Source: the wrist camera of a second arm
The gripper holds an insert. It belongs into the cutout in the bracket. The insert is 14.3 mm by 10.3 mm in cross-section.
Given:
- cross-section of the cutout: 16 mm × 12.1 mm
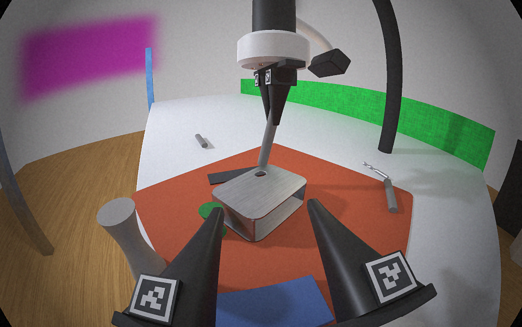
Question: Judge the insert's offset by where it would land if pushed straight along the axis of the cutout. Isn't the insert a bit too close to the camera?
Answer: No

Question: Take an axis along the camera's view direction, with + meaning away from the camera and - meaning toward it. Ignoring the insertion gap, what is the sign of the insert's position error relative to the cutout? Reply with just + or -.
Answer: +

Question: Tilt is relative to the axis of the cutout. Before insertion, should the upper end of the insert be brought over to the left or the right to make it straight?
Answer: left

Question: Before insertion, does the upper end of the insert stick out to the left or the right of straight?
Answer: right

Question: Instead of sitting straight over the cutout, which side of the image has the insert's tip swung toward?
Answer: Left
